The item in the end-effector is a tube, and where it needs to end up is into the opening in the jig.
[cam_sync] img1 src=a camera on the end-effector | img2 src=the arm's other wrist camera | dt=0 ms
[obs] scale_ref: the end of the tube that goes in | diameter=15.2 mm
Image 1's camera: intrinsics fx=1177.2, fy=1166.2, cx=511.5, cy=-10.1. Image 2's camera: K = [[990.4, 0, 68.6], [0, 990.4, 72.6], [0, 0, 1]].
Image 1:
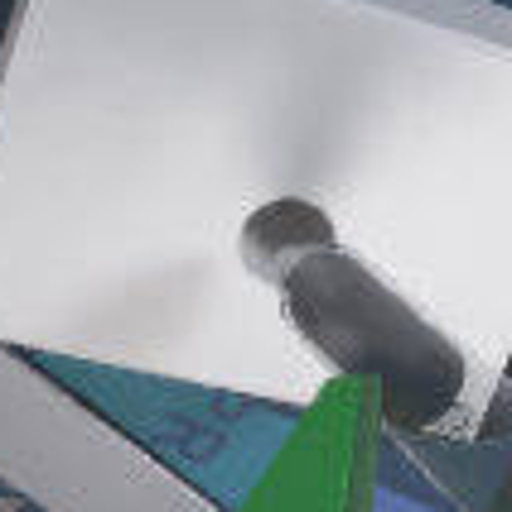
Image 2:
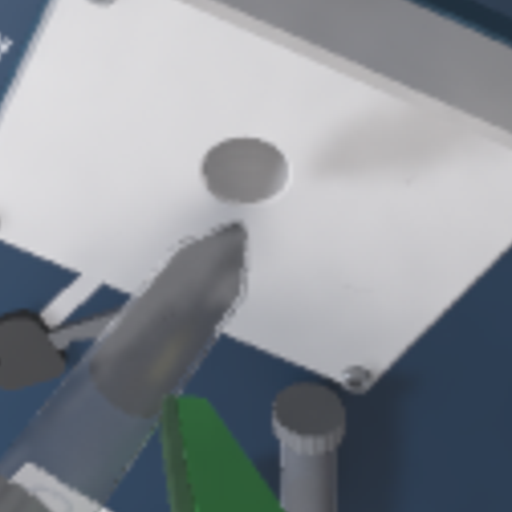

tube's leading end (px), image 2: (241, 228)
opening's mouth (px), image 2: (245, 173)

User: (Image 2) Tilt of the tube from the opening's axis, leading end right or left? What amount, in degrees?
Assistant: 23° right

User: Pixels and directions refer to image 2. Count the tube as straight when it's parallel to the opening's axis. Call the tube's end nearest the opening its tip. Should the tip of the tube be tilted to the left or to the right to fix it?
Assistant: The tip should be tilted to the left.

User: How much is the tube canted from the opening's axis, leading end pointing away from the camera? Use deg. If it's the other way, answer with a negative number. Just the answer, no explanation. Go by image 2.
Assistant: 3

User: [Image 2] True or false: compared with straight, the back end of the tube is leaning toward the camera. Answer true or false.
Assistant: true
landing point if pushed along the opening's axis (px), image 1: (286, 223)
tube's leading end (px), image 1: (287, 254)
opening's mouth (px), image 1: (286, 244)
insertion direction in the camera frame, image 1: [-0.20, -0.26, 0.94]
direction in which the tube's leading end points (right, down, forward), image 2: [0.55, -0.46, 0.70]
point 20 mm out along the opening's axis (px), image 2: (242, 245)

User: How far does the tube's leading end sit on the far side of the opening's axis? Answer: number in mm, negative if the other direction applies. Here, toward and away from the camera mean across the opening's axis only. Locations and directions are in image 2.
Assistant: 3.9

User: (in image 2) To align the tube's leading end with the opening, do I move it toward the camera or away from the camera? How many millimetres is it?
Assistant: 3.9 mm toward
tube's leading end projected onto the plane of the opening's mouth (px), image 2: (243, 188)
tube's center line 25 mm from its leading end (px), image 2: (178, 312)
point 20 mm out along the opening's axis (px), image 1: (289, 303)
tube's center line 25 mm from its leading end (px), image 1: (361, 324)
